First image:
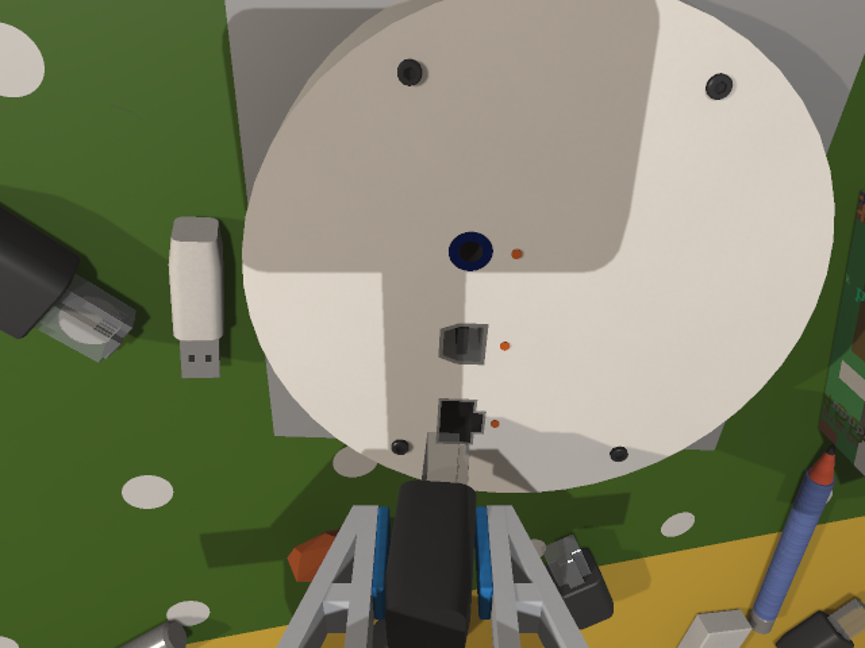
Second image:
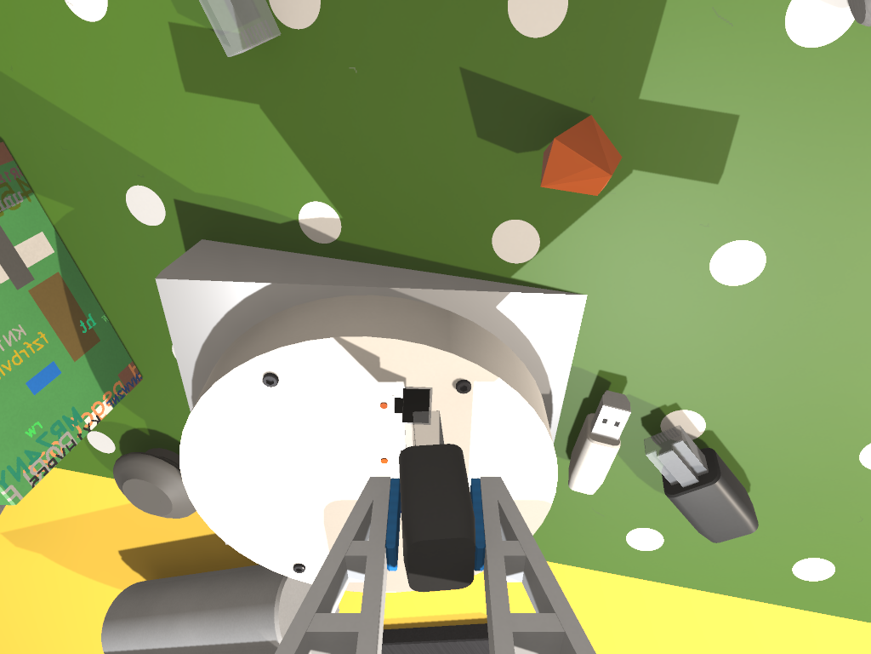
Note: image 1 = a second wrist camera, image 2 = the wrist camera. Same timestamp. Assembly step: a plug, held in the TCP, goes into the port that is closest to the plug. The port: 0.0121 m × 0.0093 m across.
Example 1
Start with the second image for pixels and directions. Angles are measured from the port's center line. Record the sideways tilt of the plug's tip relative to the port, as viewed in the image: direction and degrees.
Left, 5°

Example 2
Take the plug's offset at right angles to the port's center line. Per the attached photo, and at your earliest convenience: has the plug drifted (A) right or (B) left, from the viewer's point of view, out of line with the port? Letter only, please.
A

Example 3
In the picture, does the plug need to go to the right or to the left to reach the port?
It needs to go to the left.

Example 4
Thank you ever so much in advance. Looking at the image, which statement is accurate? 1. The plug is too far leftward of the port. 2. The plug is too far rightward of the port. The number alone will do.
2

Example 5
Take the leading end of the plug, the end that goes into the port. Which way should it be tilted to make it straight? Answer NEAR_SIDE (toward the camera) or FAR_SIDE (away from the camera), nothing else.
NEAR_SIDE

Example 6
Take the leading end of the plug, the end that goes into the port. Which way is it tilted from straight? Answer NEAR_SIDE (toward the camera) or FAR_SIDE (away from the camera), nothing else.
FAR_SIDE

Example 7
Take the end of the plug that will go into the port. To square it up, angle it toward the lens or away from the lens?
Toward the lens
